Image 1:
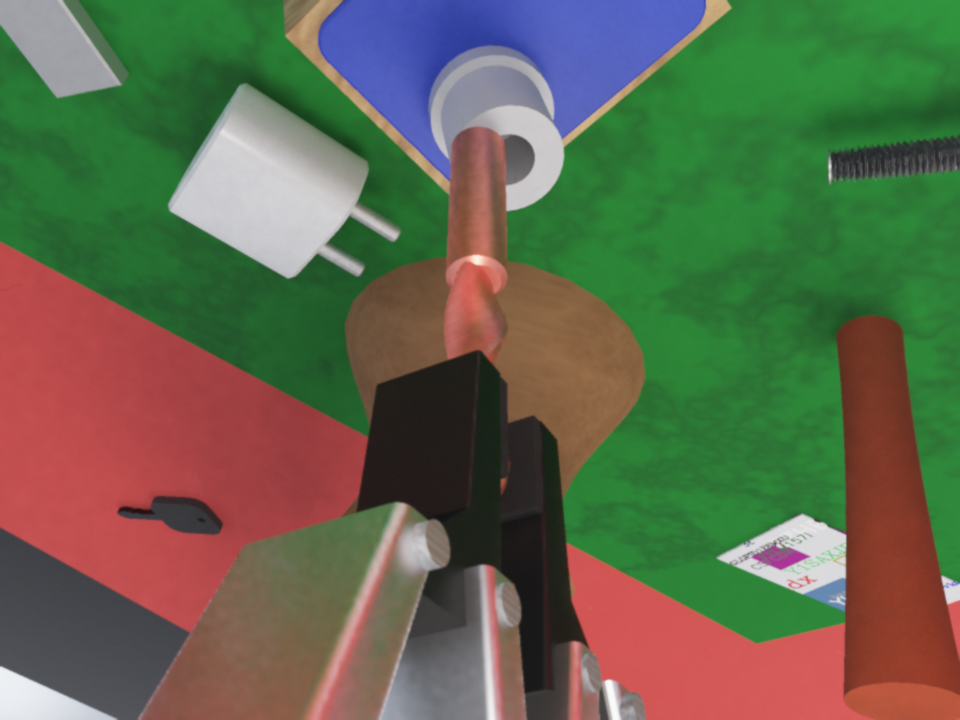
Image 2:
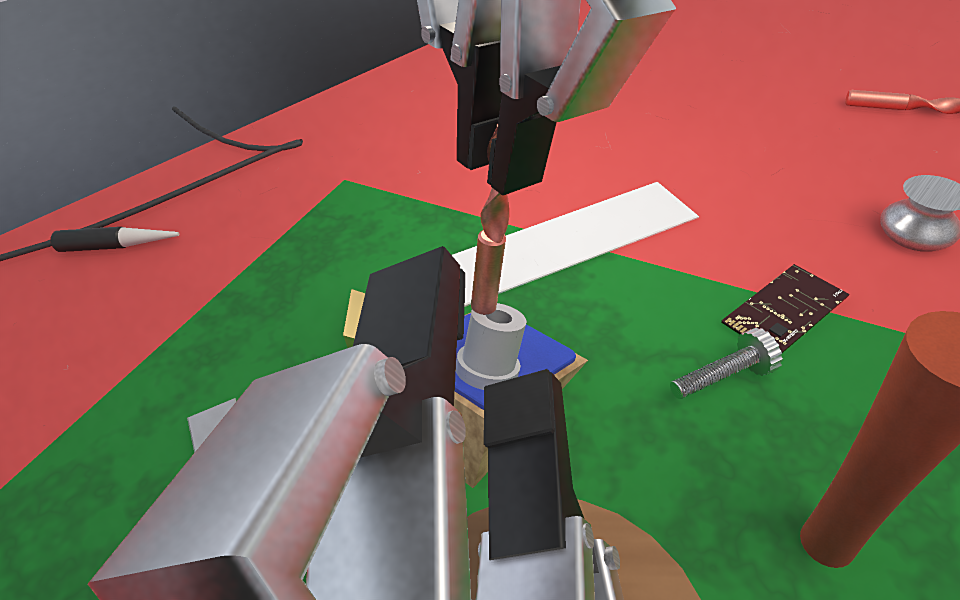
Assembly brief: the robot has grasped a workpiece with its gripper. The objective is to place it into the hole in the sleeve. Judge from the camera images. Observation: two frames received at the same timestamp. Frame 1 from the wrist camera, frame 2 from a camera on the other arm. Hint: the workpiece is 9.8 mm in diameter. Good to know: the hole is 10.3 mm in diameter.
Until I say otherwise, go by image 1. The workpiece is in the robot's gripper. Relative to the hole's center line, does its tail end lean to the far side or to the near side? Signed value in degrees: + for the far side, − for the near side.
+10.6
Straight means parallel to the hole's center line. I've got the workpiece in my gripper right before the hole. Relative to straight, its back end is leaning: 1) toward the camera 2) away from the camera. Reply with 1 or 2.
2
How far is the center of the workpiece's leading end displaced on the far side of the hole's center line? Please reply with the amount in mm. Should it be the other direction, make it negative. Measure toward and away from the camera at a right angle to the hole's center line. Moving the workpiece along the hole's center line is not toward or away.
-5.3
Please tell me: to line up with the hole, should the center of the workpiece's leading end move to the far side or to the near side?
far side
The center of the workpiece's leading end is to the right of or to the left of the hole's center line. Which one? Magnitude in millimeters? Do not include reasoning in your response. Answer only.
4.2 mm left
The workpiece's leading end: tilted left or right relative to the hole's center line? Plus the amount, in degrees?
11.1 degrees right
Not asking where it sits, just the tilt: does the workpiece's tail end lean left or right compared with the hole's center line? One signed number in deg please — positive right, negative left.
-11.1
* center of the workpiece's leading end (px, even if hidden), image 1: [478, 145]
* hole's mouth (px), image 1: [507, 160]
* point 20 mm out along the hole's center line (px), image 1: [525, 212]
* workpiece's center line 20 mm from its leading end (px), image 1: [477, 220]
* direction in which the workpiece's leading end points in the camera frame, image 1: [0.01, -0.78, 0.63]
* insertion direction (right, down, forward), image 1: [-0.12, -0.61, 0.79]
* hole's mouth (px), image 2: [498, 316]
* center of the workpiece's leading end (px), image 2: [483, 307]
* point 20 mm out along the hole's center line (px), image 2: [509, 269]
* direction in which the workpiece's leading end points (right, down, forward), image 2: [-0.09, 0.74, 0.67]
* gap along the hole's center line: 1.2 mm
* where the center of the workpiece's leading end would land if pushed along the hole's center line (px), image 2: [482, 310]
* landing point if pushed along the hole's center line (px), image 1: [477, 142]
